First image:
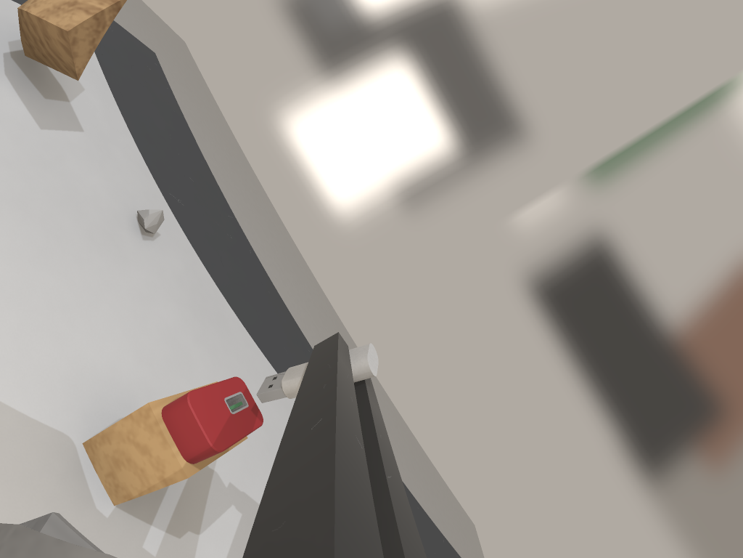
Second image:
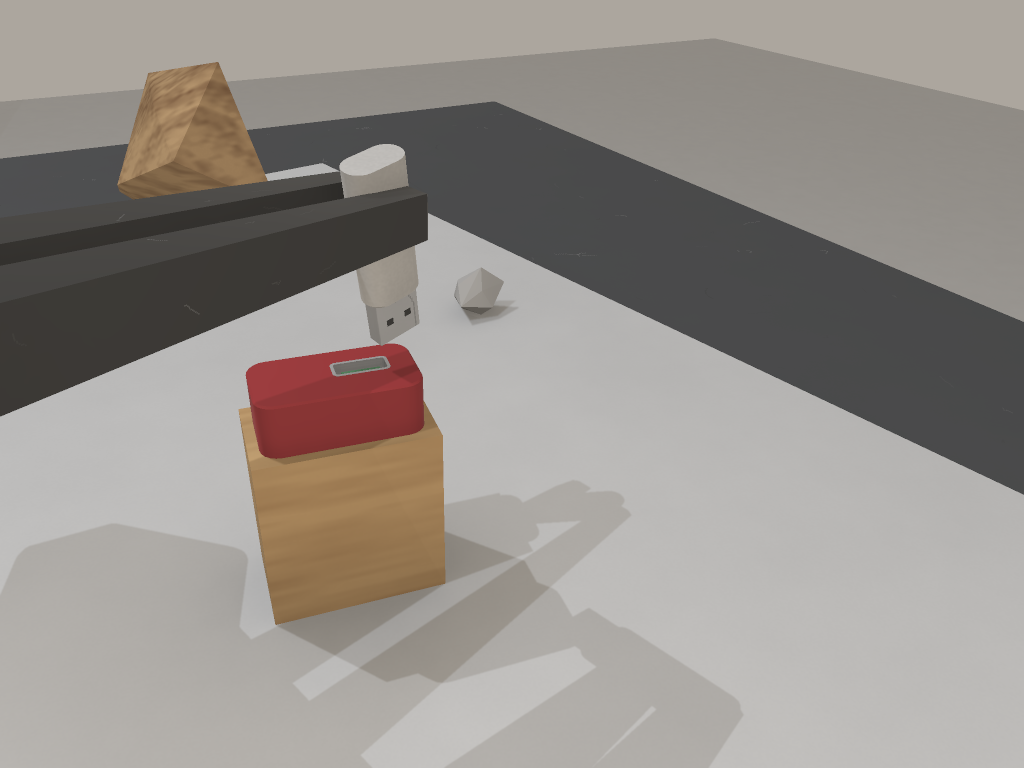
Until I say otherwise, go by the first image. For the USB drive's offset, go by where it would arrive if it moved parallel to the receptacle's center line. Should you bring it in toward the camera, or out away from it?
In toward the camera
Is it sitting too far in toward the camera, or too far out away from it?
Too far out away from it
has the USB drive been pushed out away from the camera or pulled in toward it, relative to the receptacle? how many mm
pushed out away from the camera, 9 mm
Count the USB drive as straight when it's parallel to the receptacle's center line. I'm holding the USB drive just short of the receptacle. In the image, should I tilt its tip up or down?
Down
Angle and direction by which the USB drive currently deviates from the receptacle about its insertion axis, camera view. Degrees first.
24.0° counterclockwise
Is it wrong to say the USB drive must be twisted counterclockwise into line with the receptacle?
Yes
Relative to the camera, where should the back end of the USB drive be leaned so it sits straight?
Away from the camera
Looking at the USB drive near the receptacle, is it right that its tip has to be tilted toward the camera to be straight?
Yes
